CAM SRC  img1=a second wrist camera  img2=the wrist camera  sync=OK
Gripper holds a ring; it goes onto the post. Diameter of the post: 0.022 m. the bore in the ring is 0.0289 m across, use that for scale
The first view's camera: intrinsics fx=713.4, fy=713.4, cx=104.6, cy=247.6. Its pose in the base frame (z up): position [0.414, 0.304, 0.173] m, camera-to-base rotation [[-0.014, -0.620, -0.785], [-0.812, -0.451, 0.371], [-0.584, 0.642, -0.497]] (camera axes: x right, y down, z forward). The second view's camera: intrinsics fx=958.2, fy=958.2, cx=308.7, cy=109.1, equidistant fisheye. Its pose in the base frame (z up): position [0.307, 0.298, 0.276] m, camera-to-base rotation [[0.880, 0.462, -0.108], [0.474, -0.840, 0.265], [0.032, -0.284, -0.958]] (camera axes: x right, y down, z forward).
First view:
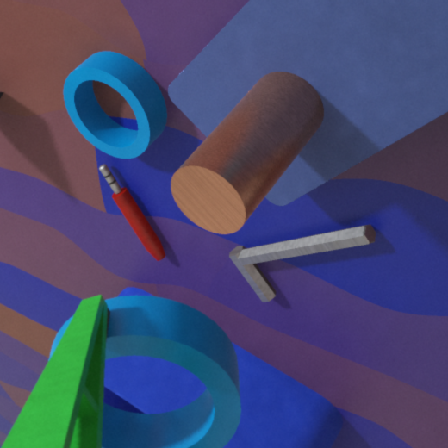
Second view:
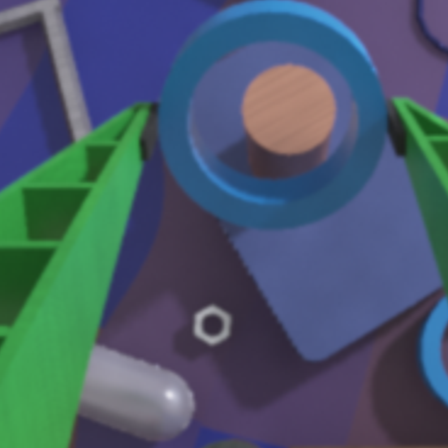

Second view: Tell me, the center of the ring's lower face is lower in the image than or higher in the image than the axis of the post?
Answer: Lower

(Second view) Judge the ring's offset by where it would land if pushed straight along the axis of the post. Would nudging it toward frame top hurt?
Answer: No

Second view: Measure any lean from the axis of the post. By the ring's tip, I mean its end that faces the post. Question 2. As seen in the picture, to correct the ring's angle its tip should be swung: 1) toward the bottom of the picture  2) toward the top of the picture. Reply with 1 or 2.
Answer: 1

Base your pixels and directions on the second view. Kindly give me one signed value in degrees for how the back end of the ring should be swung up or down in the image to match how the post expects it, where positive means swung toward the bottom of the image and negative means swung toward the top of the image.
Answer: -34°
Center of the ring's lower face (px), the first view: (143, 366)
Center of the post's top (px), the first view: (207, 200)
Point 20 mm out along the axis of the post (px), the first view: (164, 251)
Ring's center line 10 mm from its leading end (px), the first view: (140, 403)
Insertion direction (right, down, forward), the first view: [0.58, -0.64, 0.50]
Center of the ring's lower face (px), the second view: (272, 105)
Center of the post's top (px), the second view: (289, 108)
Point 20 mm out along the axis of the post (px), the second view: (290, 82)
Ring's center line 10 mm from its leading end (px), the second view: (272, 122)
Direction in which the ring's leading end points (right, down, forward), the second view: [-0.04, -0.29, 0.95]
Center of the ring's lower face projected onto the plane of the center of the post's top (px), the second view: (273, 168)
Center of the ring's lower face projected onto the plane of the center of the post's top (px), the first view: (259, 215)

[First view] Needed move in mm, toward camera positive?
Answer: -8.1 mm

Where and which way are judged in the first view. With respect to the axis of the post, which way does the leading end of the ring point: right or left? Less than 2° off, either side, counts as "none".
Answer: Left

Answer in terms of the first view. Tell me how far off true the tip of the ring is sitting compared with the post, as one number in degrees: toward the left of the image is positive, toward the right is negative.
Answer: 22°
